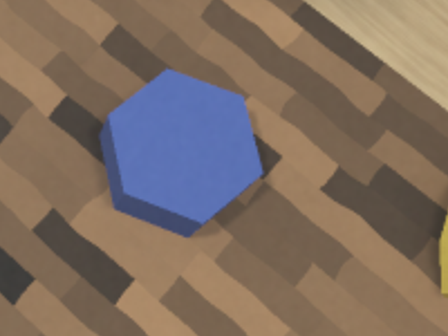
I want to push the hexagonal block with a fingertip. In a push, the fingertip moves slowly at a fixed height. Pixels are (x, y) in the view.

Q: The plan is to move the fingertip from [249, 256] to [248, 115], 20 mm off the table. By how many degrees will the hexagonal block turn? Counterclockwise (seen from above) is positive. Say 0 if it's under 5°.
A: 39
